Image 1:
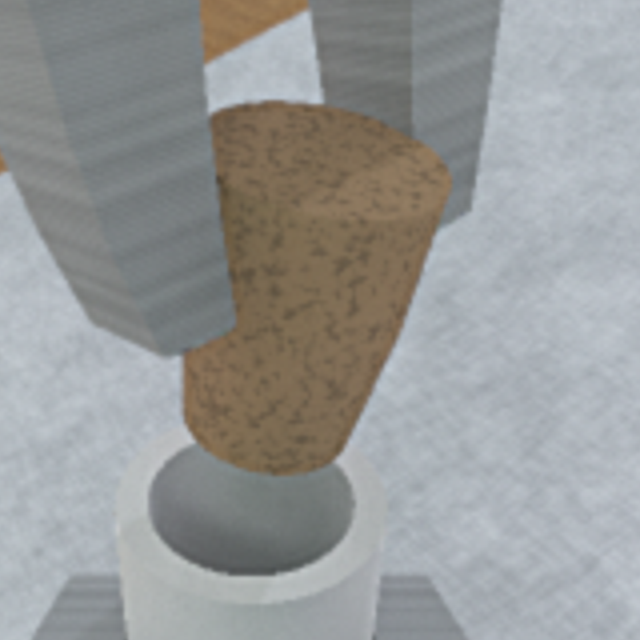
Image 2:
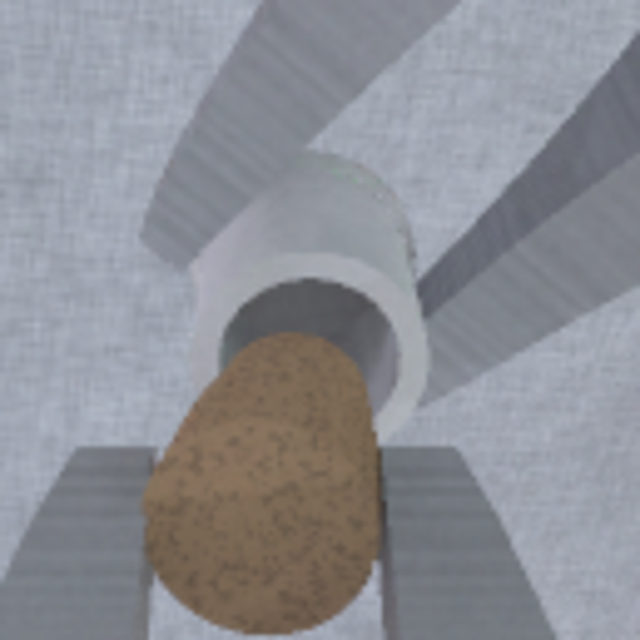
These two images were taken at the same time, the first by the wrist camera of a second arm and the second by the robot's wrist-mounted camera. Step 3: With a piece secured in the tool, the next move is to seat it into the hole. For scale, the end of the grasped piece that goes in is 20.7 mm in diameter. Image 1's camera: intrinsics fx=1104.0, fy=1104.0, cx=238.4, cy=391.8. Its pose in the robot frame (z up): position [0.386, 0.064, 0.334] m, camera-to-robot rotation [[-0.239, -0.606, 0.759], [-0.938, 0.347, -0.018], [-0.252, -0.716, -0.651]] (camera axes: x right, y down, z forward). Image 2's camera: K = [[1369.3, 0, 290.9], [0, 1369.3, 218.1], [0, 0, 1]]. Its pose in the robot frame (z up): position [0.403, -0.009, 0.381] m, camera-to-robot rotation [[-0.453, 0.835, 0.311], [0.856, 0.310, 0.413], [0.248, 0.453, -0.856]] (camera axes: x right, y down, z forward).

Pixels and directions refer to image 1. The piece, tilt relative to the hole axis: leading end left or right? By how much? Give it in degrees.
left, 8.5°
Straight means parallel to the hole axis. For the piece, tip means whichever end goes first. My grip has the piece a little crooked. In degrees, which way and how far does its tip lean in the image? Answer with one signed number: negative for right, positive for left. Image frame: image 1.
8.5°
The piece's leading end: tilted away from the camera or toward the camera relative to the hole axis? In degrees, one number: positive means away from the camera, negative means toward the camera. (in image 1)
-1.7
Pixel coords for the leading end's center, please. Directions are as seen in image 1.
(266, 418)
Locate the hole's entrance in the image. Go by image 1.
(251, 498)
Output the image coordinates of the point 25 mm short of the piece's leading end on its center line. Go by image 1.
(315, 192)
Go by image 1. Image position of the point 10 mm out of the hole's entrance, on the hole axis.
(252, 424)
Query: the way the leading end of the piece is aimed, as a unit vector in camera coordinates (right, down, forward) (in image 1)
[-0.15, 0.79, 0.60]
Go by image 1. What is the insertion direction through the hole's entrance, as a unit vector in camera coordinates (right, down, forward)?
[0.00, 0.78, 0.62]
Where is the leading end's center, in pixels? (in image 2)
(294, 403)
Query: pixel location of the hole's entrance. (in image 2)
(309, 362)
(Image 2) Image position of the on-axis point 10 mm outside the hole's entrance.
(311, 403)
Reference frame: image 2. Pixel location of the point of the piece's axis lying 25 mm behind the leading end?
(263, 512)
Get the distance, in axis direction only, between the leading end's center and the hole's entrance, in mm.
9.7 mm
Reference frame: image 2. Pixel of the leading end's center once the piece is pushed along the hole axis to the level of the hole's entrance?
(292, 363)
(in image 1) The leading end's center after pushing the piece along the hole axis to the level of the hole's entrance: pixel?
(264, 489)
